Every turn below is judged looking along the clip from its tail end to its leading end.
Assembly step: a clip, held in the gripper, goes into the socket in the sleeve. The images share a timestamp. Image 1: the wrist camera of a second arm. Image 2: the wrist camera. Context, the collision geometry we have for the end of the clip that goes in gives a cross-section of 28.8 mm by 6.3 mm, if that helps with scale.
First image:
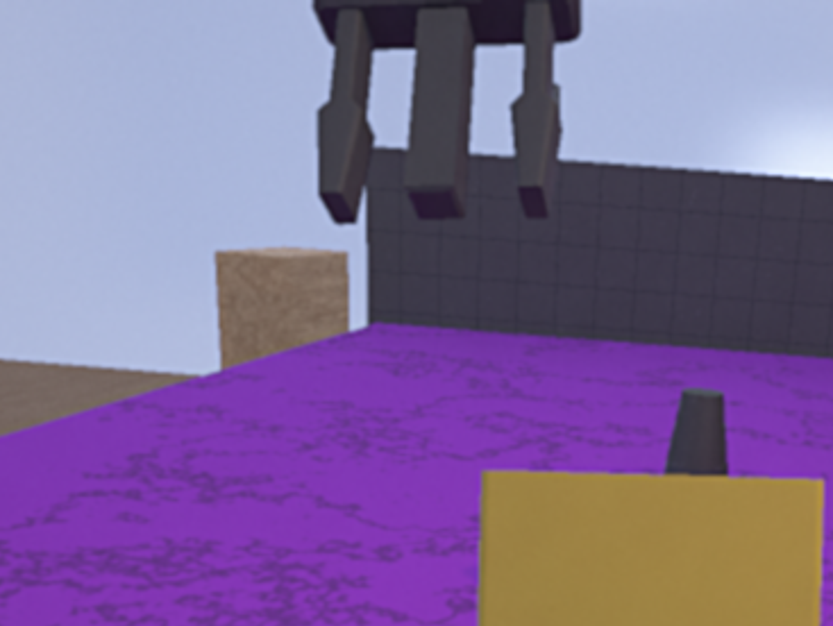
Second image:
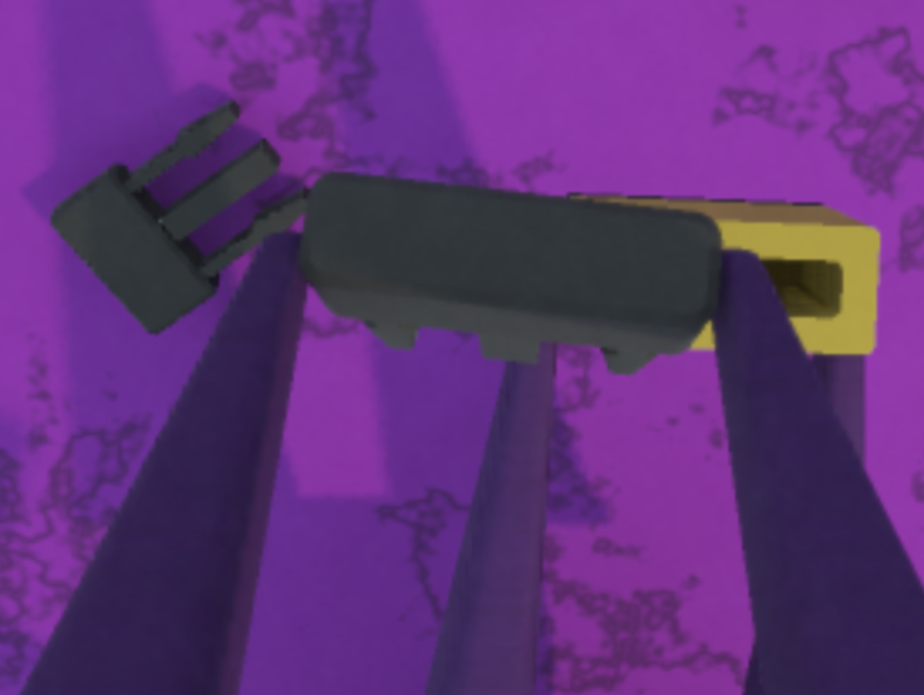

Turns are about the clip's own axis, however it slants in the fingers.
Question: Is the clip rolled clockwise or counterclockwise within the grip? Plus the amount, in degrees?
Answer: Clockwise, 5°
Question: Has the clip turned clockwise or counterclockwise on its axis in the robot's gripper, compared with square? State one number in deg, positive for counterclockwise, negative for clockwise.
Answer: -5
